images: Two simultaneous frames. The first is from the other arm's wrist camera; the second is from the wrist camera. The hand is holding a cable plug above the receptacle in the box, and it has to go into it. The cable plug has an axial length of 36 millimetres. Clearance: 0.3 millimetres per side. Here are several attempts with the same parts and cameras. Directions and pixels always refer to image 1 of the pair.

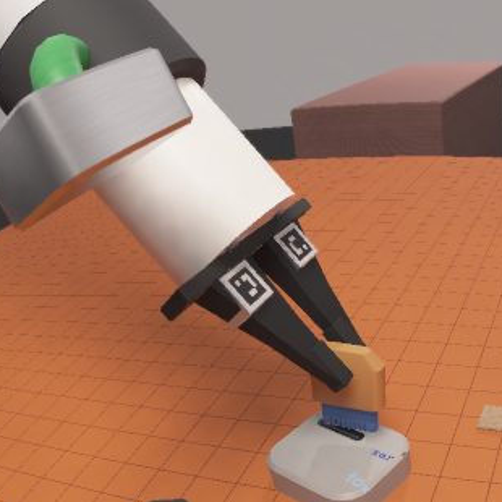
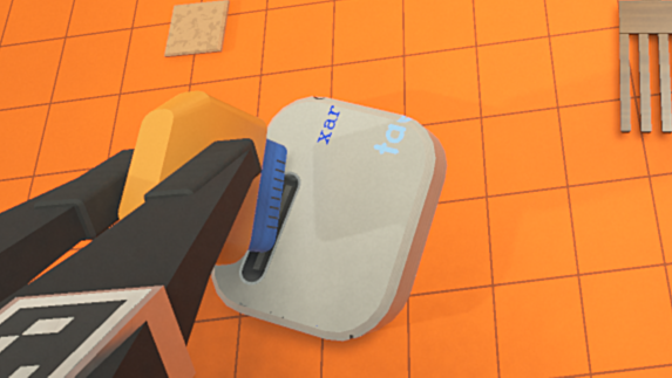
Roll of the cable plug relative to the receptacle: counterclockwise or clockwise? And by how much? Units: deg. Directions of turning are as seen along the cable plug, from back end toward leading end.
counterclockwise, 18 degrees
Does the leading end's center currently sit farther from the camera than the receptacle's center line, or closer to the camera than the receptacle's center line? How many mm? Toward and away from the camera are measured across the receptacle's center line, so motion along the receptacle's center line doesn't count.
closer, 5.1 mm
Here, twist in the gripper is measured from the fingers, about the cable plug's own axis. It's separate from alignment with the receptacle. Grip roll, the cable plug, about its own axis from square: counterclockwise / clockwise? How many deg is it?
0 degrees
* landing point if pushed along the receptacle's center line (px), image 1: (351, 434)
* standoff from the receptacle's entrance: 5.1 mm

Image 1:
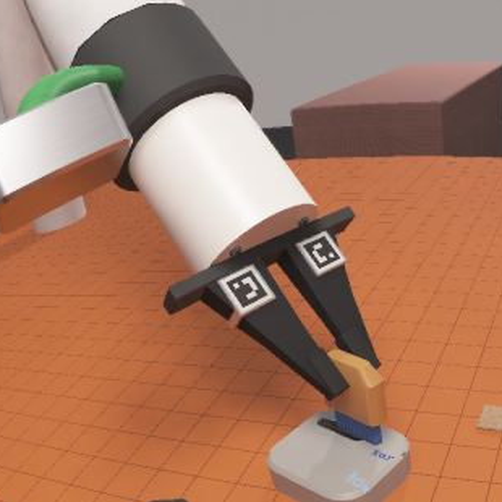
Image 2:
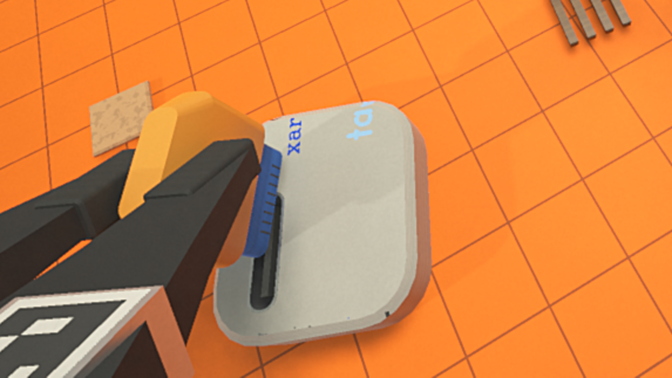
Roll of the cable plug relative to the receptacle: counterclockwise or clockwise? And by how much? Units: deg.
clockwise, 5 degrees
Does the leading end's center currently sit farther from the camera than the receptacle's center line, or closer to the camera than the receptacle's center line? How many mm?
closer, 7.3 mm
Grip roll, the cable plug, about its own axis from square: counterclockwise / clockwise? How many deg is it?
0 degrees
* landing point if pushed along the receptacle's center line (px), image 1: (359, 436)
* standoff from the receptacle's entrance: 1.7 mm

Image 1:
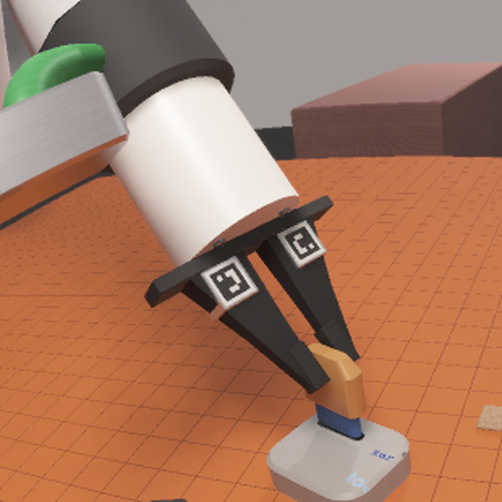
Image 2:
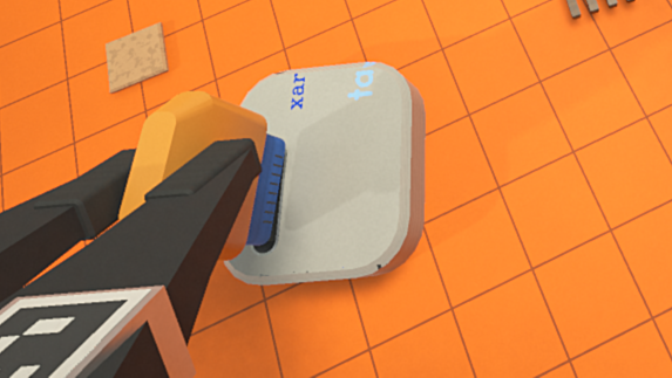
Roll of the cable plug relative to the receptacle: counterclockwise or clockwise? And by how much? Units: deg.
clockwise, 4 degrees
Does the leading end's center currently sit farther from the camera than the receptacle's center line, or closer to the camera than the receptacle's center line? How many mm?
closer, 2.1 mm
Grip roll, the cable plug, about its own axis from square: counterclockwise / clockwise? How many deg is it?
clockwise, 4 degrees
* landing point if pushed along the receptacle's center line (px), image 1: (340, 432)
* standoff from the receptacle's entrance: 3.2 mm
